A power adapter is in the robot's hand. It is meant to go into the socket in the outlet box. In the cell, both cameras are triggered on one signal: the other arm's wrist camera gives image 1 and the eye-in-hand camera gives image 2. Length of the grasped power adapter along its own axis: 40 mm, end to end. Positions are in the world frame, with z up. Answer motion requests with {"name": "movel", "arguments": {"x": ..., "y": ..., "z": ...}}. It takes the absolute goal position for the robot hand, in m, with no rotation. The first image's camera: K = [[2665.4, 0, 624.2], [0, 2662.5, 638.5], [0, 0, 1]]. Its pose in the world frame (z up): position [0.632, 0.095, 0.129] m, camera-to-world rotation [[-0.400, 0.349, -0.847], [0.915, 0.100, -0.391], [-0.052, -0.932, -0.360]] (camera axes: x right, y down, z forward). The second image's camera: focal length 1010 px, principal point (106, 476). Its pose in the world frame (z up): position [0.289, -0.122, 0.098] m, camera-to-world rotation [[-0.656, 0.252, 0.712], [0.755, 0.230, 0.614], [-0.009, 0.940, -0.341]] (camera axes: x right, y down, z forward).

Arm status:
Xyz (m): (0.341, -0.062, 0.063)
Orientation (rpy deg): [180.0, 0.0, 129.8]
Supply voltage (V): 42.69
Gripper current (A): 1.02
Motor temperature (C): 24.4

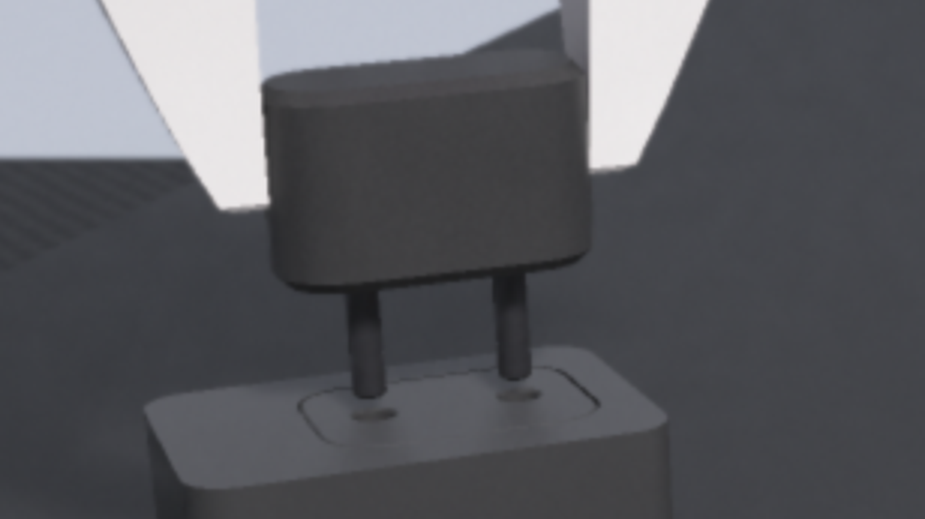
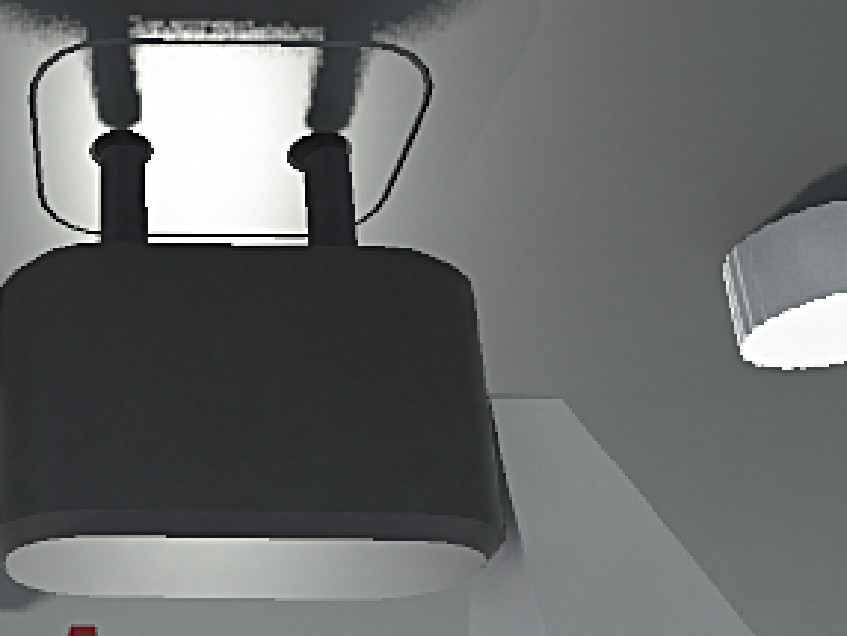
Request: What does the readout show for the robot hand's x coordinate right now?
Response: 0.341
